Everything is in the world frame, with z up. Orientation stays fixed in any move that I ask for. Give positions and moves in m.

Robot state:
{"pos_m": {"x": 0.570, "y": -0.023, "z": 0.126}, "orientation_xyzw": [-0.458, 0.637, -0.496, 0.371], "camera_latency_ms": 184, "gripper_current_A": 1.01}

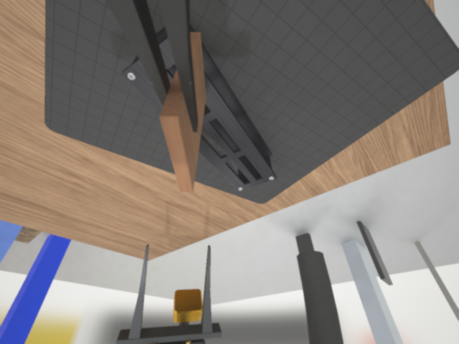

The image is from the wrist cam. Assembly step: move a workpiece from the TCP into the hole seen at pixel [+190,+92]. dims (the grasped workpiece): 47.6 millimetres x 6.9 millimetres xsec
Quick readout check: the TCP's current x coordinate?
0.570
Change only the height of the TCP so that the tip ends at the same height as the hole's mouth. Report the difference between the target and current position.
{"x": 0.000, "y": 0.000, "z": -0.002}
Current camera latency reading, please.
184 ms
